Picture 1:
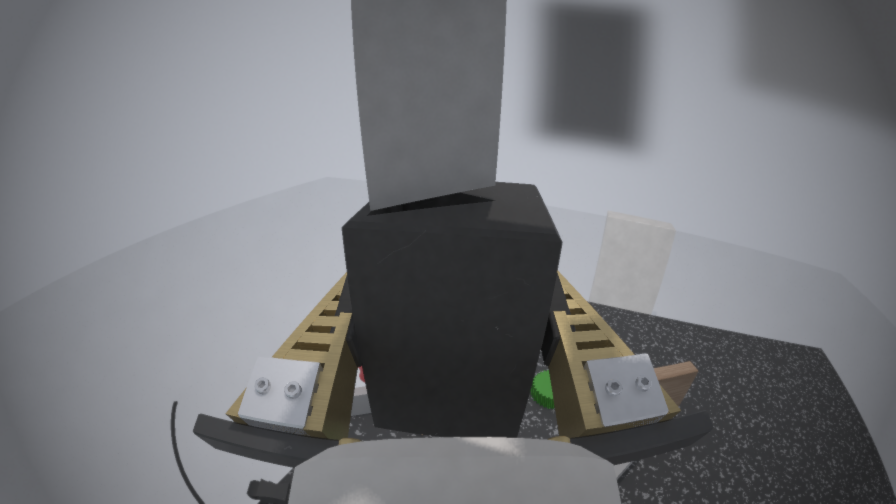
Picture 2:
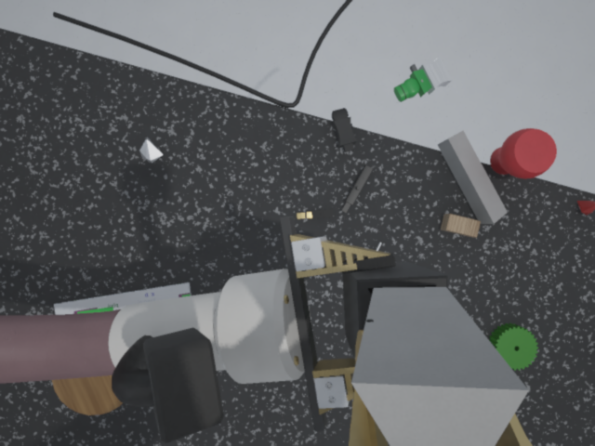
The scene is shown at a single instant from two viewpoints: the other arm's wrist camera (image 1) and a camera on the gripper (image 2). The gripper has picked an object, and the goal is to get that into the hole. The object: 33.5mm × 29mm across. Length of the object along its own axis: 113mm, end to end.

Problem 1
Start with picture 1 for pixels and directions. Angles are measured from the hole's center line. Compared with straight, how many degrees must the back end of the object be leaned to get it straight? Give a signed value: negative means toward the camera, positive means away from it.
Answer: +12°

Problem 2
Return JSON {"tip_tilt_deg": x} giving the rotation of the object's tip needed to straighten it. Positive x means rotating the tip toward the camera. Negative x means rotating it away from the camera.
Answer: {"tip_tilt_deg": 12}

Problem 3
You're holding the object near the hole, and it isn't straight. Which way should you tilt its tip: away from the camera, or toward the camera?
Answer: toward

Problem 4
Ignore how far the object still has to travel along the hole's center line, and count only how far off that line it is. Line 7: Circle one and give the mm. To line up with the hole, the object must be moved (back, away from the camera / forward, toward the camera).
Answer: Forward, toward the camera, 2.5 mm

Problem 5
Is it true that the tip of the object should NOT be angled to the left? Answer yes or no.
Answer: no

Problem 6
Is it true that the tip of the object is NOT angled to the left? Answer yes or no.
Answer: yes
